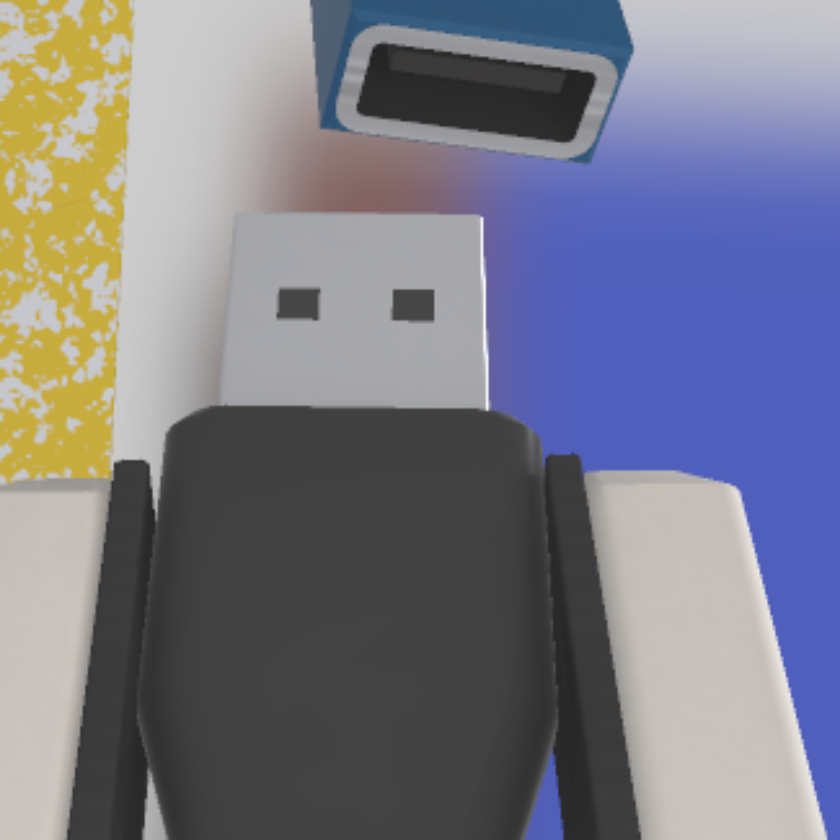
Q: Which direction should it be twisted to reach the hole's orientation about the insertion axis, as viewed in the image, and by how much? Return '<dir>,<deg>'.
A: clockwise,13.0
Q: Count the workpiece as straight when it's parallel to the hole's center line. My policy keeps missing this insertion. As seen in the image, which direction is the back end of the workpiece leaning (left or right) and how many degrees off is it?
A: Left, 5.9 degrees
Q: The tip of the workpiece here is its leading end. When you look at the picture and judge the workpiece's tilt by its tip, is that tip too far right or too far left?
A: The tip is too far right.
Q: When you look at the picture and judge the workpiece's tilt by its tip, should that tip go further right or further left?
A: The tip should go further left.
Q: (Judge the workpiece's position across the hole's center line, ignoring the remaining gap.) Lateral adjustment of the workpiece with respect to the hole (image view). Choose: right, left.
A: Right
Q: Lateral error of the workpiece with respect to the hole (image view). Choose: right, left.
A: Left
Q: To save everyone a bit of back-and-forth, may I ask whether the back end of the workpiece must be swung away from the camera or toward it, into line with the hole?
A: Toward
